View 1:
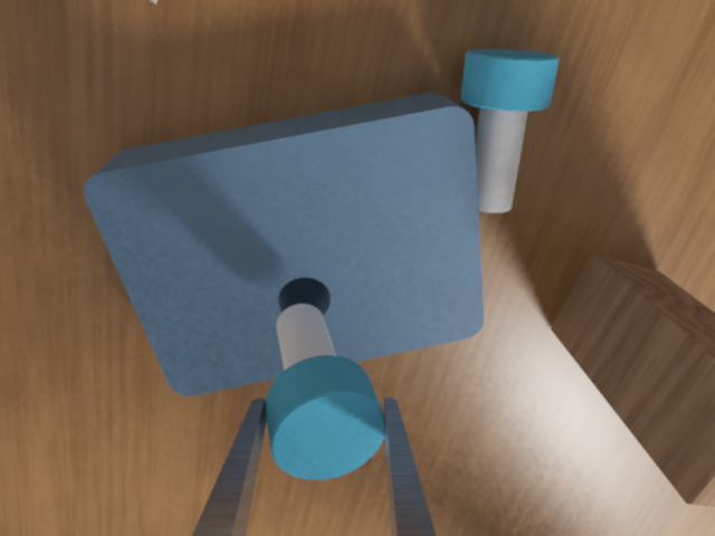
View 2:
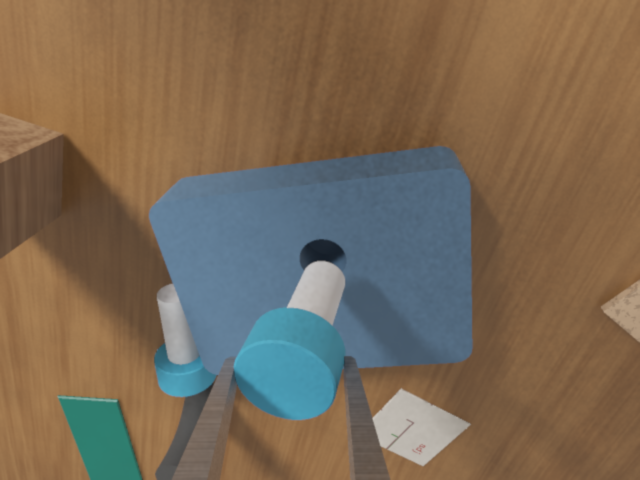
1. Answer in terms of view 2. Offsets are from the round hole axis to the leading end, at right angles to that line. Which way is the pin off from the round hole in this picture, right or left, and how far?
Right, 1.5 mm
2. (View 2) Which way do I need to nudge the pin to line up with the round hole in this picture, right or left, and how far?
Left, 1.5 mm
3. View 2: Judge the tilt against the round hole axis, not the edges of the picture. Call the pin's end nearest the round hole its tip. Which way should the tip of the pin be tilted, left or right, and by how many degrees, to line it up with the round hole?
Left, 7 degrees
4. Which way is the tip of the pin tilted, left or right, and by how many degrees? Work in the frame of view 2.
Right, 7 degrees
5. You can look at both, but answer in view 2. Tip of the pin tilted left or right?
Right
